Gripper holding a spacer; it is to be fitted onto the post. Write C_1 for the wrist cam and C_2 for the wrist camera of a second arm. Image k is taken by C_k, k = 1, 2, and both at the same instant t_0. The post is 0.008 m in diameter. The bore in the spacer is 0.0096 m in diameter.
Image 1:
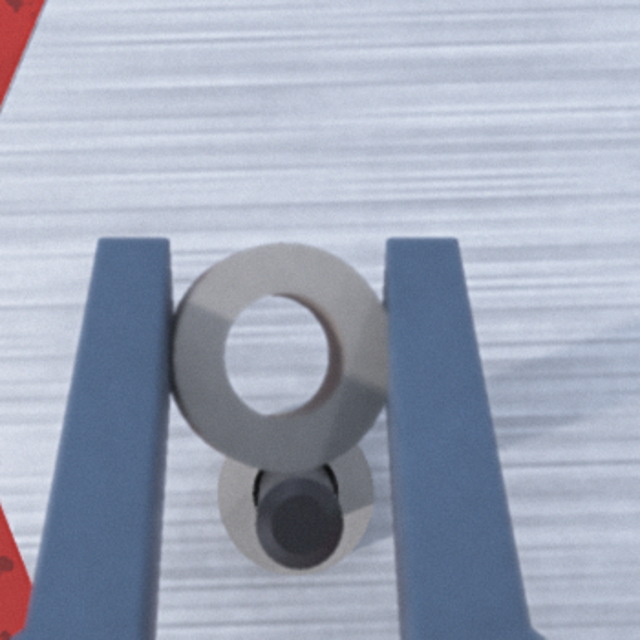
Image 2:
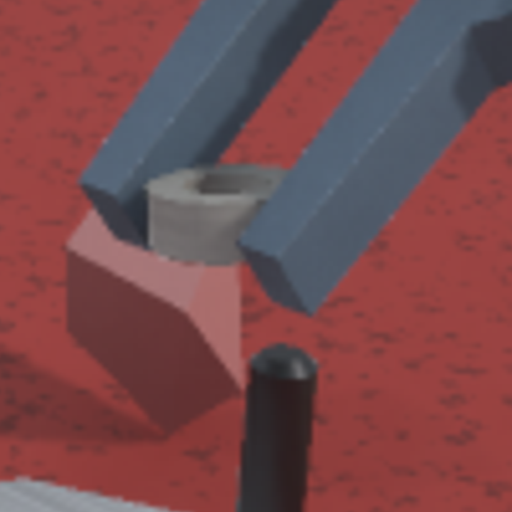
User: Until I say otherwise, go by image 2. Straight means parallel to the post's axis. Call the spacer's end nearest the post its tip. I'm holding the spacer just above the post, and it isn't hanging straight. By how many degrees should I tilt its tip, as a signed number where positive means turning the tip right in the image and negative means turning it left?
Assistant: -7°
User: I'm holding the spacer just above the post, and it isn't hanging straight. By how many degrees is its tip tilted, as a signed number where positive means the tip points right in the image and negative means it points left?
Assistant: 7°
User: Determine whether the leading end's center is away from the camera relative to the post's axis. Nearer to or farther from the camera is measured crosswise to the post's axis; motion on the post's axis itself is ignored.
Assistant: no
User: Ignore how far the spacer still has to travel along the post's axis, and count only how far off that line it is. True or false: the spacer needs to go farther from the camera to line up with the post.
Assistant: True
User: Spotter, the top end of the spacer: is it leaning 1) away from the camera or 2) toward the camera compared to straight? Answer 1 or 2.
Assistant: 1
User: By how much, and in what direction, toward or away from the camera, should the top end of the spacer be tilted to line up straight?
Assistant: 6° toward the camera
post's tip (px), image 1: (299, 524)
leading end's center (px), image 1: (271, 355)
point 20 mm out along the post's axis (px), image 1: (303, 549)
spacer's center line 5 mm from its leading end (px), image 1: (281, 355)
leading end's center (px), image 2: (229, 244)
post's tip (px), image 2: (284, 352)
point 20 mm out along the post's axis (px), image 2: (300, 192)
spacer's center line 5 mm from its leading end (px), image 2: (227, 200)
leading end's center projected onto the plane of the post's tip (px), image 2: (216, 393)
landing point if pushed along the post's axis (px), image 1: (271, 355)
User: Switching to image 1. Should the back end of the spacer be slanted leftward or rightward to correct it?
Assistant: It should be slanted leftward.
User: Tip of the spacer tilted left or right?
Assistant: Left
